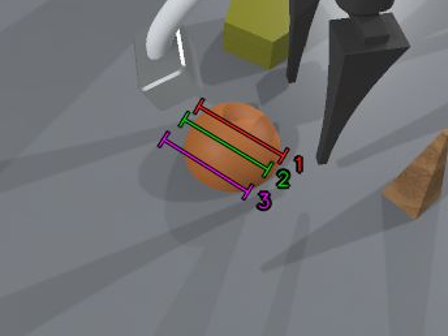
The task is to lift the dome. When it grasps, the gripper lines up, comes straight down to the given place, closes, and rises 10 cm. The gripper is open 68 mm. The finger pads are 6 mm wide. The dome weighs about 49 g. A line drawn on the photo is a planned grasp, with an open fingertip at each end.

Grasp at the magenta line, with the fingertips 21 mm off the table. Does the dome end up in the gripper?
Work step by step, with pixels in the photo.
Open fingertips: (163, 139) and (247, 191)
Way in: clear.
Between the pads: nothing. They close 4 mm to the side of it.
Answer: No
